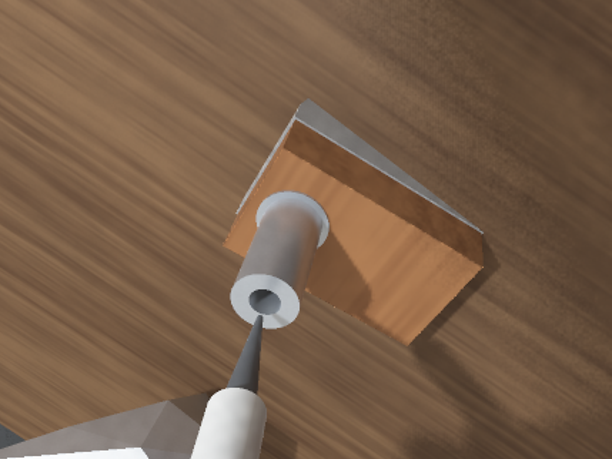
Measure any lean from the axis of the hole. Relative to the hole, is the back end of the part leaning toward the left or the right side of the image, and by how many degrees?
Toward the right side, 3 degrees
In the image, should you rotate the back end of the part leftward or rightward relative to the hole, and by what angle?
Leftward, 3°
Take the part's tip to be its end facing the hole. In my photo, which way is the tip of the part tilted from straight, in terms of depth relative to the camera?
Away from the camera
